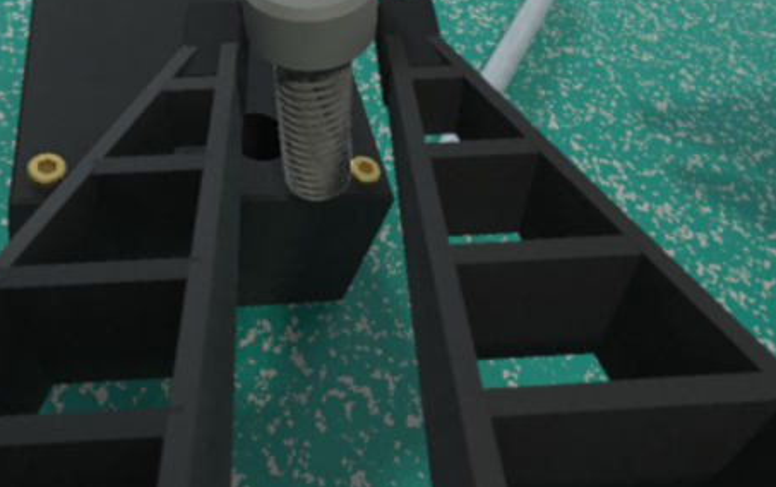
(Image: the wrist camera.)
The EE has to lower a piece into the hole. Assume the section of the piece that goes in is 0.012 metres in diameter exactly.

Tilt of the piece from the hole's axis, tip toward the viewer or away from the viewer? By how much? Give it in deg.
Away, 5.7°

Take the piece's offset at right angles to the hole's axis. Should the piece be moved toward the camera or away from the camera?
away from the camera

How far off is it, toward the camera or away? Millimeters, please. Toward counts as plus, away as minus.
+11.8 mm

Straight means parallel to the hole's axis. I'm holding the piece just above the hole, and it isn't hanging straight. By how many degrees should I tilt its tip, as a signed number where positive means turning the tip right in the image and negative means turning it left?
-15.4°

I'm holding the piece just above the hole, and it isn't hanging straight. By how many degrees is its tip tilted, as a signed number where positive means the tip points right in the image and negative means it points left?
15.4°
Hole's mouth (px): (258, 136)
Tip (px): (317, 174)
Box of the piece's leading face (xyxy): [284, 149, 350, 201]
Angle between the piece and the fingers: 90.0°

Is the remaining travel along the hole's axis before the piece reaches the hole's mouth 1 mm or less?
No
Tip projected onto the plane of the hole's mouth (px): (306, 203)
